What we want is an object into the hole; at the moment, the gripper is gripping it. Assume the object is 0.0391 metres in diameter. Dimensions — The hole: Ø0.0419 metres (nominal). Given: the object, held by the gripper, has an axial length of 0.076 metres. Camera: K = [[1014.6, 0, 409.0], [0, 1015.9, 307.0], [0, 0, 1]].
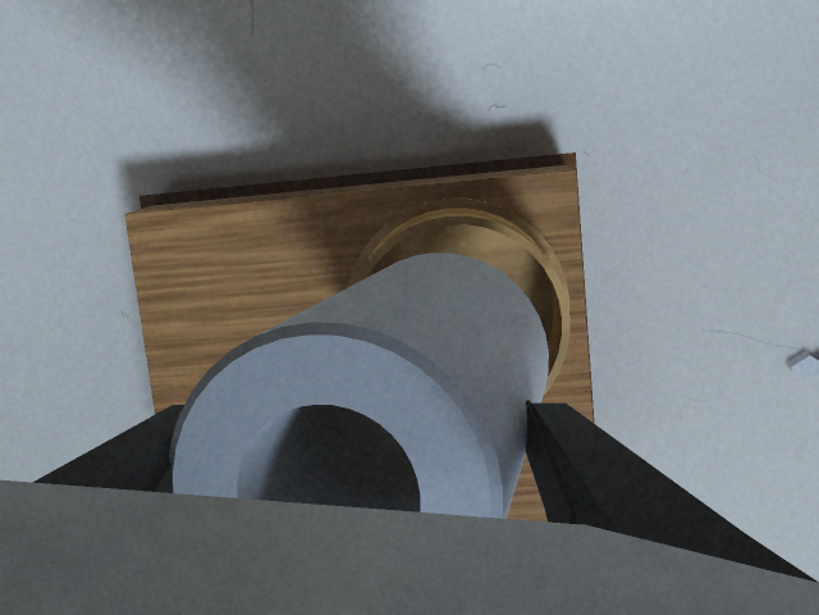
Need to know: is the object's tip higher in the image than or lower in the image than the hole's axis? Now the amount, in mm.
lower, 1.7 mm
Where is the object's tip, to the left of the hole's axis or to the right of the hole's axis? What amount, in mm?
left, 3.0 mm
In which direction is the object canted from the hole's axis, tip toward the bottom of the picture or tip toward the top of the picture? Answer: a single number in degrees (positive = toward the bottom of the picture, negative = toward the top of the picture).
1.8
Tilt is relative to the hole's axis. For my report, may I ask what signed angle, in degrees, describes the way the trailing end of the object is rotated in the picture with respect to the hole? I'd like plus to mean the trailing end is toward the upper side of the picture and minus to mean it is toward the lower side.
+1.8°
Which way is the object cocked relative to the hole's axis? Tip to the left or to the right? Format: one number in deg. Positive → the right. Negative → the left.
9.2
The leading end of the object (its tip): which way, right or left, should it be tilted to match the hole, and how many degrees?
Left, 9.2°
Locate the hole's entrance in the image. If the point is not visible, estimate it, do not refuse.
[457, 327]
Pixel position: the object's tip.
[441, 358]
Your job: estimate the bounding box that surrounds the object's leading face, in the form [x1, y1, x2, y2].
[339, 252, 548, 460]
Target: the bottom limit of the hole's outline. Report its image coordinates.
[456, 427]
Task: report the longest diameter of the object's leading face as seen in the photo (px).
212 px
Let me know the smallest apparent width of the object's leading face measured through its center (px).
203 px
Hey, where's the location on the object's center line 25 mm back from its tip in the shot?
[415, 390]
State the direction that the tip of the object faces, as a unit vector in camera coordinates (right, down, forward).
[0.20, -0.15, 0.97]
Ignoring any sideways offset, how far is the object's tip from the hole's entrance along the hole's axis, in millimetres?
Hard to tell when looking along the axis: about 13 to 34 mm. A side view would settle it.
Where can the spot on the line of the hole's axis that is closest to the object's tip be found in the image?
[458, 349]
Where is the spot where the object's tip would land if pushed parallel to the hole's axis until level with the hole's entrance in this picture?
[442, 335]
